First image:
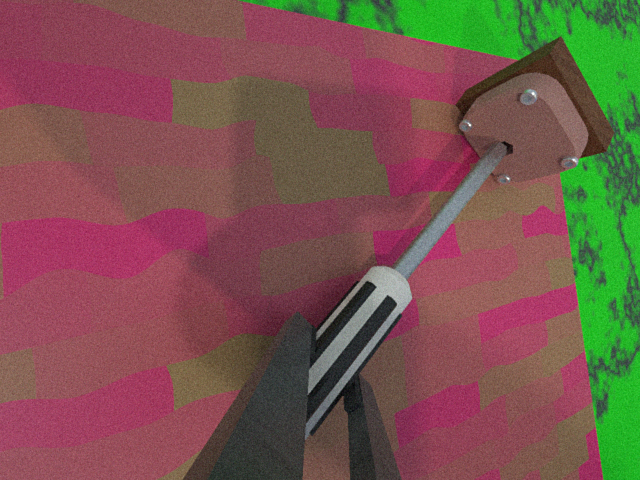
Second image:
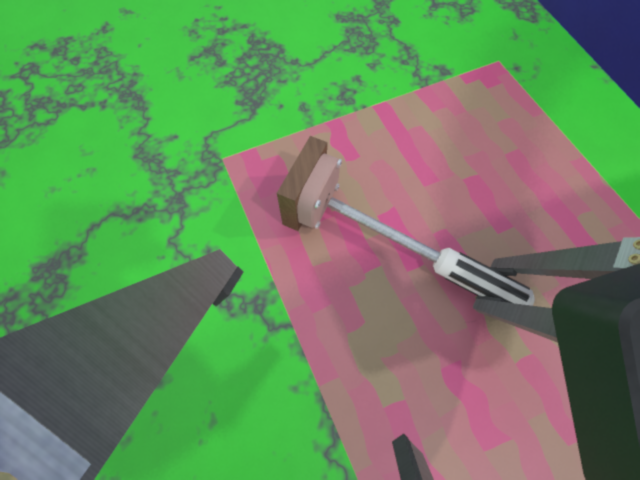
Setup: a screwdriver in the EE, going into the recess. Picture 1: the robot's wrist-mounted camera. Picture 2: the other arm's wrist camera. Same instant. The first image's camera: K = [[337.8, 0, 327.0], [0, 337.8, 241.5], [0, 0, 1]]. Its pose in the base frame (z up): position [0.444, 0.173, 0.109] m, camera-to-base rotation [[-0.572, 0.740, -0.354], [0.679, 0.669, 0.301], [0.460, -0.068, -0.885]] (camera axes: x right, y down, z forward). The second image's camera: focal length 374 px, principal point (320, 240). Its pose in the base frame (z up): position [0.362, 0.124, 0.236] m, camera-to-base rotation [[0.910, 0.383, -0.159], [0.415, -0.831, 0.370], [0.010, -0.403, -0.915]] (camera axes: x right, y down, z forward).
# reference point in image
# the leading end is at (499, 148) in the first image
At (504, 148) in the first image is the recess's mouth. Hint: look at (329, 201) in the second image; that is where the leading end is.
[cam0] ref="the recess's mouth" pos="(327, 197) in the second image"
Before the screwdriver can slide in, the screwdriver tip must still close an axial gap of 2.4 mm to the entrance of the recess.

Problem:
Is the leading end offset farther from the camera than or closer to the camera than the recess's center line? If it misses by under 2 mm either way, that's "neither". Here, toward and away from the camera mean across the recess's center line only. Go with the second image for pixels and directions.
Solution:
neither
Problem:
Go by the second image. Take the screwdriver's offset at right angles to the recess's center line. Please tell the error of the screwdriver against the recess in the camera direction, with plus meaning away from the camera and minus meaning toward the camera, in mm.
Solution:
-1.0 mm
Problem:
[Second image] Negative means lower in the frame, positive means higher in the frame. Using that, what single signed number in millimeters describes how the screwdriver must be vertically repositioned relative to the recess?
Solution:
+2.0 mm
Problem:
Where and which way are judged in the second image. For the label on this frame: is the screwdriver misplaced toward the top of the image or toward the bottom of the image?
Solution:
Bottom
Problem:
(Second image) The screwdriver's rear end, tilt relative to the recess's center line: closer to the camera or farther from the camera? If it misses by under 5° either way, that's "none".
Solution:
none
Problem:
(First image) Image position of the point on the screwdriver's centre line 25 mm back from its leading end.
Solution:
(471, 183)
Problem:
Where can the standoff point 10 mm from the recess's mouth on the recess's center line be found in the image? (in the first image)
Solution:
(495, 163)
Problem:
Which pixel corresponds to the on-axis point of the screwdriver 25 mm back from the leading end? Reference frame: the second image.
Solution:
(362, 218)
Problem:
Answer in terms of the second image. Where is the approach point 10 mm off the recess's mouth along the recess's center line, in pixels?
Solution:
(341, 203)
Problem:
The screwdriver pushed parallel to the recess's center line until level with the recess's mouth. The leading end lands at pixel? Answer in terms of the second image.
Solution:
(326, 200)
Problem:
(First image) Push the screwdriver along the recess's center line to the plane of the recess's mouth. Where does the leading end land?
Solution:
(501, 144)
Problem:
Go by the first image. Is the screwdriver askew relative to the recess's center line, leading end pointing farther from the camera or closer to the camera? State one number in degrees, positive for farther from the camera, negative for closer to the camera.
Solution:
+1
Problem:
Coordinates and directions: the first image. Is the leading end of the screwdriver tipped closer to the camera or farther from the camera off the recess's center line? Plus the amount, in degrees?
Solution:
1° farther
